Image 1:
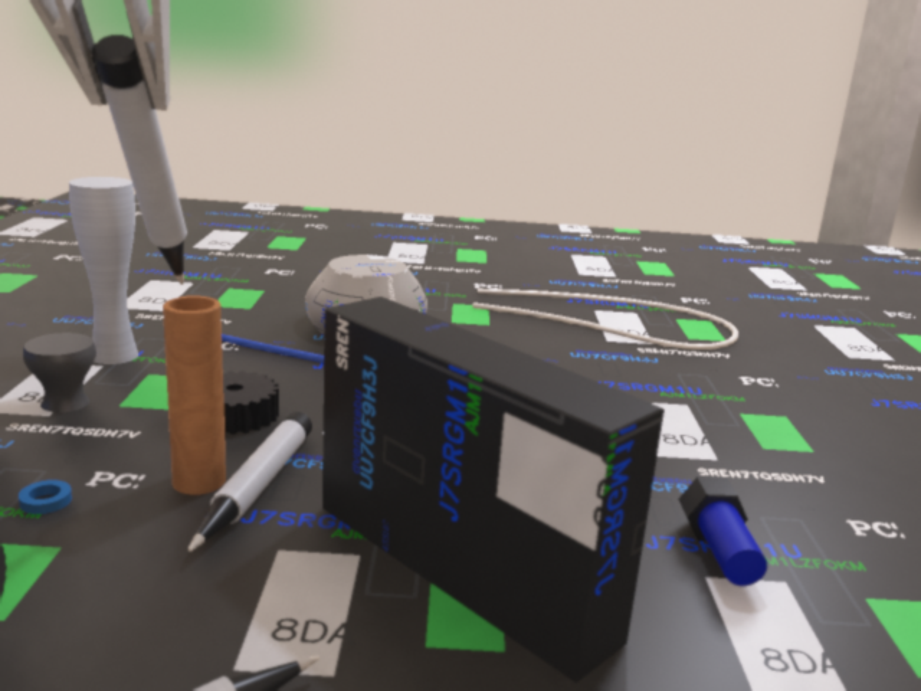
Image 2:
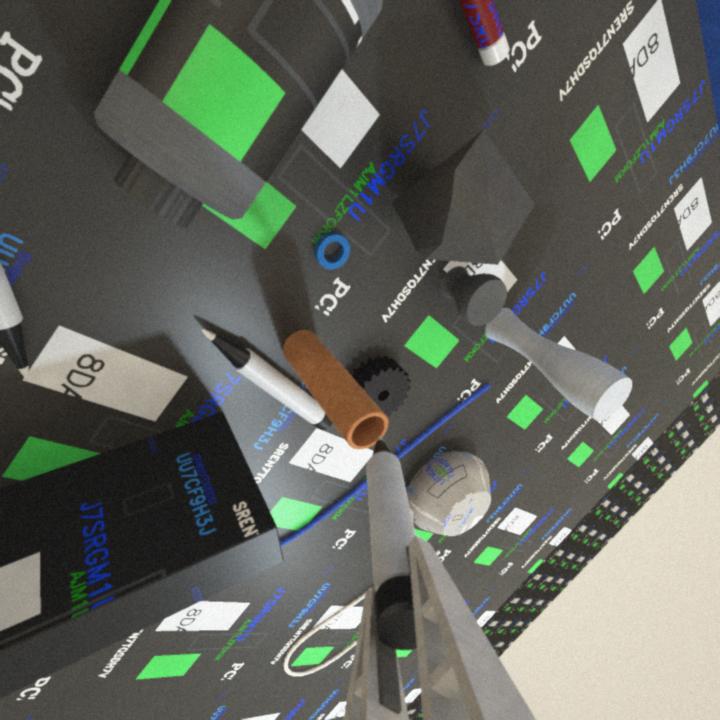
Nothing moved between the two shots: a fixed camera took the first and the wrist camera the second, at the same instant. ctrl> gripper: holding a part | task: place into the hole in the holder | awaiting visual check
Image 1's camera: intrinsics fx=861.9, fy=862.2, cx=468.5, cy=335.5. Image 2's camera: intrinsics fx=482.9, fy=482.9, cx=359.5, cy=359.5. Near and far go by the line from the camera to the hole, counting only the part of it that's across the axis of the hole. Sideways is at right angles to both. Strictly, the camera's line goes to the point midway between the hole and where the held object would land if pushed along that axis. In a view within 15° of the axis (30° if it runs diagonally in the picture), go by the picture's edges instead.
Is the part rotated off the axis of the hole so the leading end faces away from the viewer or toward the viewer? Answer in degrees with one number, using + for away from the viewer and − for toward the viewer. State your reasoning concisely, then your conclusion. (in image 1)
If it were straight, the part would be seen about 73° from end-on
It's seen about 40° from end-on
Its rear end leans 73 - 40 = 33° toward the viewer, so its leading end points away from the viewer
So: 33
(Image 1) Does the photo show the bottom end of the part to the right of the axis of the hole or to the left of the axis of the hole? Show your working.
Leading end at (181, 283), hole at (191, 303)
Gap along the axis ≈ 8.1 mm
Pushed straight in, it lands at (182, 305)
Its miss has a component of 9.0 px to the left
Scale that way ≈ 2.85 px/mm
Offset = 9.0 / 2.85 = 3.2 mm
So: Left
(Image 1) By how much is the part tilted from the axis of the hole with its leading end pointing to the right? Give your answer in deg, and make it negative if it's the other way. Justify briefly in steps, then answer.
Leading end at (181, 283)
50 mm back along its center line: (154, 184)
If it were straight, that would be at (175, 144)
The difference has a component of 22.0 px to the left
At about 3.2 px/mm, that's 22.0 / 3.2 = 6.9 mm
Its rear end leans asin(6.9 / 50) = 8° that way, so its leading end points to the right
So: 8
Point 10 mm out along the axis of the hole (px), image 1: (190, 277)
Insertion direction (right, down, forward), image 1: [-0.07, 0.94, 0.34]
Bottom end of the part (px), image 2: (379, 437)
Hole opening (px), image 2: (368, 431)
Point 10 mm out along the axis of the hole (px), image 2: (380, 446)
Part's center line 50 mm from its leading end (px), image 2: (388, 500)
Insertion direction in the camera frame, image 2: [-0.48, -0.51, 0.72]
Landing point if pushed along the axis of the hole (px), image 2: (369, 425)
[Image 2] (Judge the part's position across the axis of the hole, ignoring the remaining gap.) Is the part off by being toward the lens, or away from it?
Toward the lens, 2.6 mm.
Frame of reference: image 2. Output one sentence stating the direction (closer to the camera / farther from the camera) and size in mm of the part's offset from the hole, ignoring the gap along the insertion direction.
The part is 2.6 mm closer to the camera.
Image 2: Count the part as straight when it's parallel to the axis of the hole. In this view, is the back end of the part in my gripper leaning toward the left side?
Yes
